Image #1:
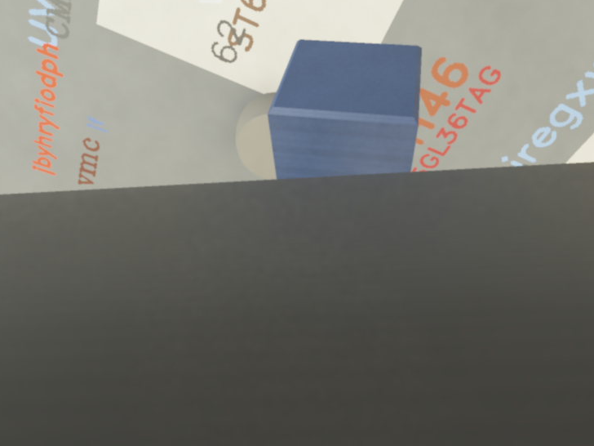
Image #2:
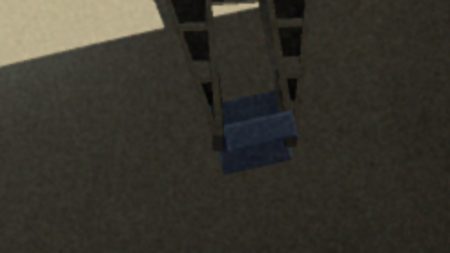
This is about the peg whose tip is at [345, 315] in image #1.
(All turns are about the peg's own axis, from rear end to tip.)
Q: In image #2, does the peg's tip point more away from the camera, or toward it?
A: toward
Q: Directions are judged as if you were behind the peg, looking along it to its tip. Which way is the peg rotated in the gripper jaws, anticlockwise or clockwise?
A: clockwise
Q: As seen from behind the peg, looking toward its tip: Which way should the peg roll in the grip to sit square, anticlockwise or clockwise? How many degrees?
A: anticlockwise, 9 deg
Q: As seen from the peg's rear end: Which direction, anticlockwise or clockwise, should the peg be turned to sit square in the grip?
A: anticlockwise
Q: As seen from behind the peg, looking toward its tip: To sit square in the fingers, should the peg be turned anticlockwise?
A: yes
